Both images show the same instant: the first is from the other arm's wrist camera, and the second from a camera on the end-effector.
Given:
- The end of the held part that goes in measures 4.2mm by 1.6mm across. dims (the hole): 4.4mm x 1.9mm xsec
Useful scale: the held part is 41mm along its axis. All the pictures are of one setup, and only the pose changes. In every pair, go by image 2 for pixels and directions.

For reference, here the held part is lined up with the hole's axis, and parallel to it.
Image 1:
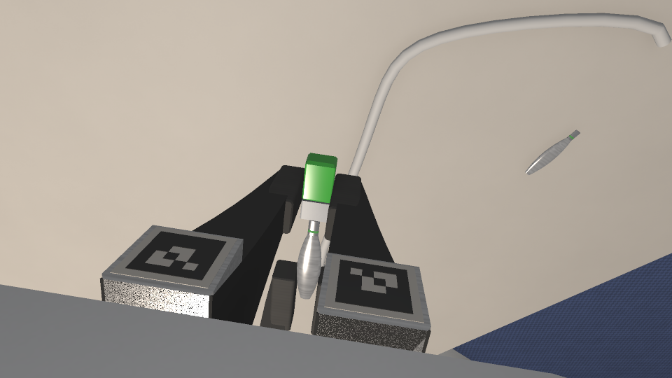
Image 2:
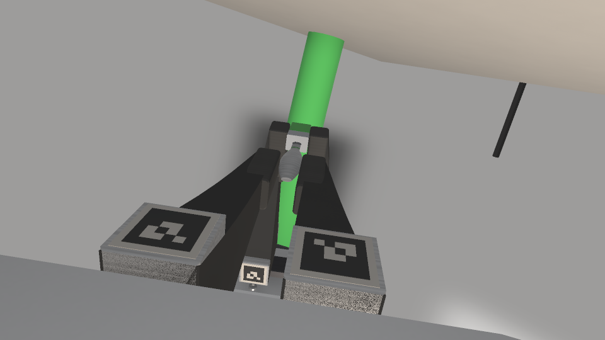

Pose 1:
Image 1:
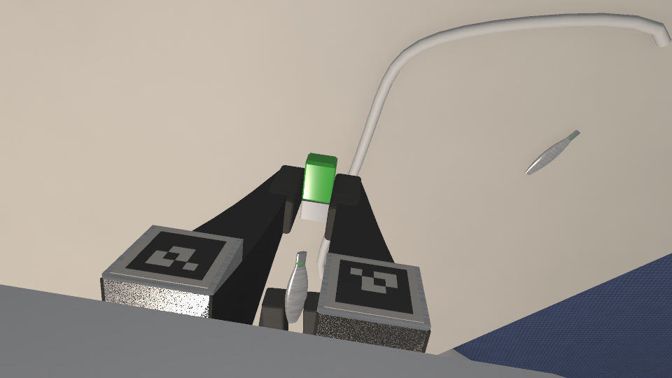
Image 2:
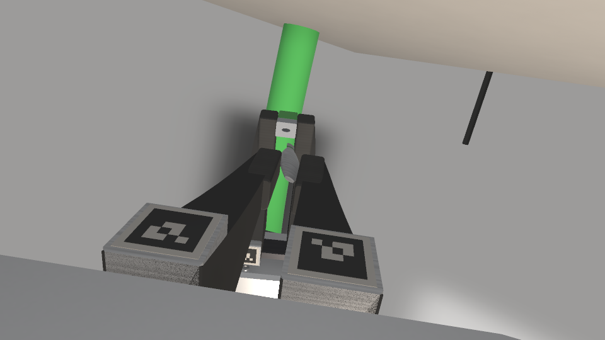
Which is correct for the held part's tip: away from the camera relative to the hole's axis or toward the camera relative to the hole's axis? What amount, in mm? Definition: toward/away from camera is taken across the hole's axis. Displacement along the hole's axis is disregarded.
Away, 1.7 mm
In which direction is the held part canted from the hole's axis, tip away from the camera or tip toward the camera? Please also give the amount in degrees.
Away, 2°
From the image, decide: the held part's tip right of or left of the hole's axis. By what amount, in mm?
Right, 3.4 mm
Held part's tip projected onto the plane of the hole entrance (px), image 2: x=291, y=134
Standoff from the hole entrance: 17.8 mm
